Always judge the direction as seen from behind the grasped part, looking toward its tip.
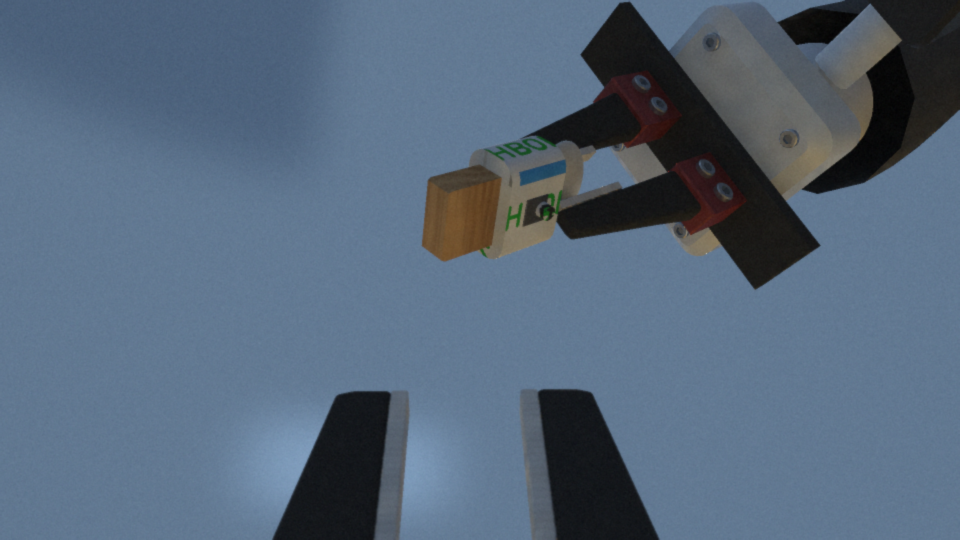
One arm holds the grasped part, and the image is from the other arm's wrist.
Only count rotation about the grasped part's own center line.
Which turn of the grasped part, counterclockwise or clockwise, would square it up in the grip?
counterclockwise
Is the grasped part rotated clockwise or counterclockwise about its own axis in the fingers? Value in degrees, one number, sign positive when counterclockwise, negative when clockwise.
-29
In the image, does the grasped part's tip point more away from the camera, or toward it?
toward
